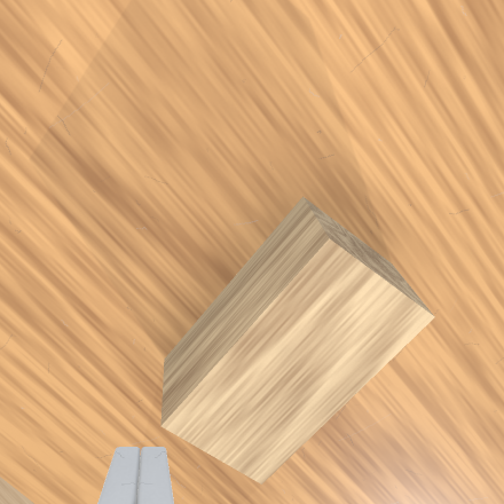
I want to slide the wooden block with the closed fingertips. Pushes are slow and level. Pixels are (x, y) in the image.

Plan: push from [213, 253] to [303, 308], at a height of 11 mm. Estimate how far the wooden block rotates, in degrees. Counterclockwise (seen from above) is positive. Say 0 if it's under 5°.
-36
